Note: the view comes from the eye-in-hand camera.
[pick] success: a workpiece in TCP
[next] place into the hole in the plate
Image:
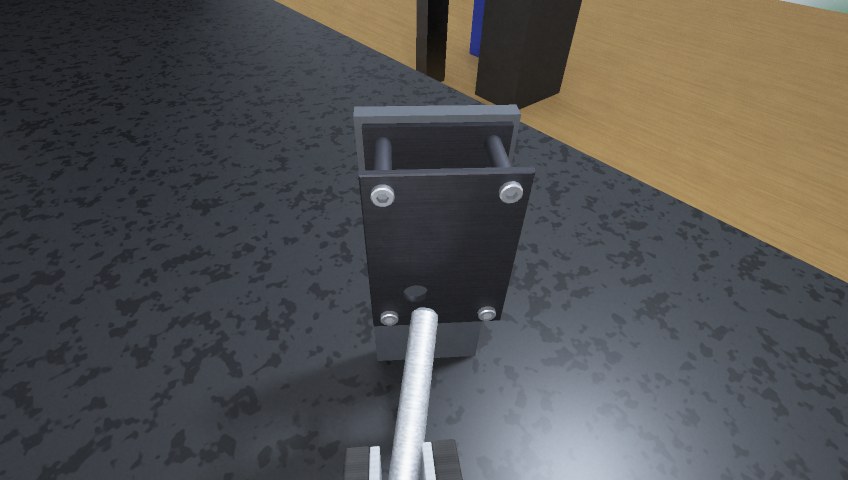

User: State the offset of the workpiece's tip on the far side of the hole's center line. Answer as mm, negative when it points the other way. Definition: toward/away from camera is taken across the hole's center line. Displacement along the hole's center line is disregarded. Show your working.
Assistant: Leading end at x=425, y=310, hole at x=415, y=293
Gap along the axis ≈ 10.3 mm
Pushed straight in, it lands at x=422, y=283
Its miss has a component of 10.0 px closer to the camera
Scale that way ≈ 2.14 px/mm
Offset = 10.0 / 2.14 = 4.7 mm
Final answer: -4.7

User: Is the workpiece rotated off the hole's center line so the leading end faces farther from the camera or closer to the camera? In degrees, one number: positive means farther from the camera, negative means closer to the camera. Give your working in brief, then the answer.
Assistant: If it were straight, the workpiece would be seen about 53° from end-on
It's seen about 71° from end-on
Its rear end leans 71 - 53 = 18° farther from the camera, so its leading end points closer to the camera
Final answer: -18

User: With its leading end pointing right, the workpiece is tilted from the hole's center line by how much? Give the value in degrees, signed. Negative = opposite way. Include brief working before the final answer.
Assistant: Leading end at x=425, y=310
30 mm back along its center line: x=411, y=424
If it were straight, that would be at x=435, y=414
The difference has a component of 25.5 px left
At about 4.15 px/mm, that's 25.5 / 4.15 = 6.1 mm
Its rear end leans asin(6.1 / 30) = 12° that way, so its leading end points right
Final answer: 12

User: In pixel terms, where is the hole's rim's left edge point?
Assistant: x=403, y=295

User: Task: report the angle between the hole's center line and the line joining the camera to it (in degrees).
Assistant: 50

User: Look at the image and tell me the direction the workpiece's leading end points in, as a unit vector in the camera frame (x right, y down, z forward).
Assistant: [0.12, -0.87, 0.47]
